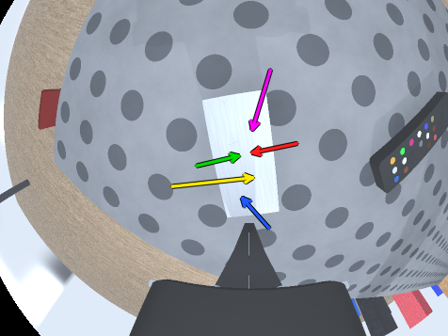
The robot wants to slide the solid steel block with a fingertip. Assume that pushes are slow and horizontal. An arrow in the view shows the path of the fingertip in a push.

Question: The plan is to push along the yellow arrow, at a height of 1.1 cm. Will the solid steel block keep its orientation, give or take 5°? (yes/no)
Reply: no
